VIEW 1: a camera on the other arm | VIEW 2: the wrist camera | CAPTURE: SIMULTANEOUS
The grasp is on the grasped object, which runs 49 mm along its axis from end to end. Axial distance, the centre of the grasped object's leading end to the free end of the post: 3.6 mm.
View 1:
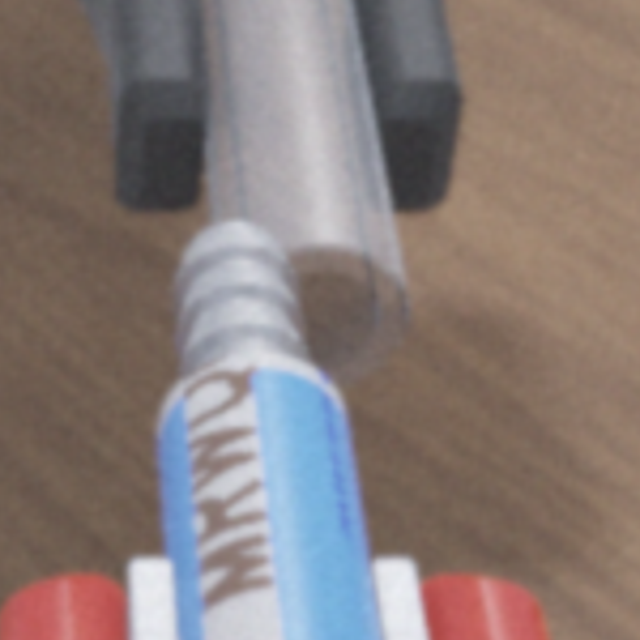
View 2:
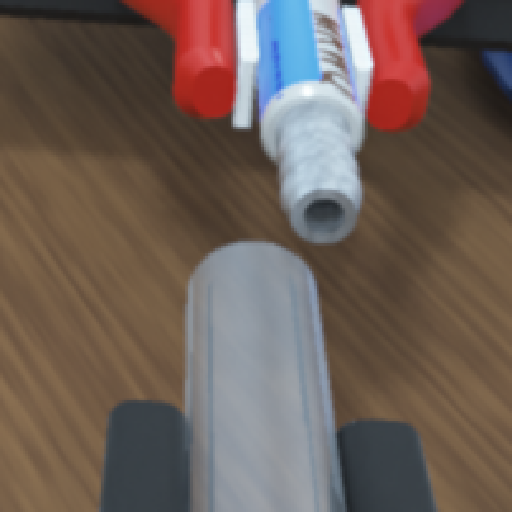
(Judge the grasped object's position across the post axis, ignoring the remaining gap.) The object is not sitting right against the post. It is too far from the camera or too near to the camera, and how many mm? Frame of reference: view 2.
Too far from the camera, by 6 mm.
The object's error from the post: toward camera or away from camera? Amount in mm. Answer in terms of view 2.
Away from camera, 6 mm.
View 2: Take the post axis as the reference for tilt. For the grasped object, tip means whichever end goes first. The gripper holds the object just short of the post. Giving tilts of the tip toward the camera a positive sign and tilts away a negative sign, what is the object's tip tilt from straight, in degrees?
-2°
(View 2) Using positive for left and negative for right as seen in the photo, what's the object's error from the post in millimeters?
+7 mm
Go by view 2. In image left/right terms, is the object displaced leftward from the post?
Yes
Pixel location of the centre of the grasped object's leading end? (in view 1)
(316, 322)
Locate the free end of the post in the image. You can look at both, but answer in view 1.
(232, 264)
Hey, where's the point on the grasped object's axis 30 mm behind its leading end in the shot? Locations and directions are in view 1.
(280, 71)
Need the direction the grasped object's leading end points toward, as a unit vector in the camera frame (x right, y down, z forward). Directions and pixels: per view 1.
[0.00, 0.72, -0.69]
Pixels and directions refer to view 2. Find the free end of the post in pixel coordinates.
(323, 216)
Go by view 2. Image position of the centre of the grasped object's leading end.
(251, 294)
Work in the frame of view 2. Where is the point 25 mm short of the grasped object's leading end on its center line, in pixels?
(261, 473)
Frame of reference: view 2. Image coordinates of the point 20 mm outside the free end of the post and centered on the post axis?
(342, 348)
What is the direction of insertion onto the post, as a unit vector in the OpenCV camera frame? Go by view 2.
[0.07, -0.49, 0.87]
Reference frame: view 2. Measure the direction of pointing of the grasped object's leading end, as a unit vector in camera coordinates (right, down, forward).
[0.07, -0.46, 0.89]
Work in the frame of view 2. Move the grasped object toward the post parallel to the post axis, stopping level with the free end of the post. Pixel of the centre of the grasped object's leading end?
(250, 273)
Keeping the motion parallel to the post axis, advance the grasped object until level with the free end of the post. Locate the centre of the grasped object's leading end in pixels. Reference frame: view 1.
(321, 356)
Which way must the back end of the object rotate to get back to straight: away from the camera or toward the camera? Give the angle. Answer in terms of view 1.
Away from the camera, 2°
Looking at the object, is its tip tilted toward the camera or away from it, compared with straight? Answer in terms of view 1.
away
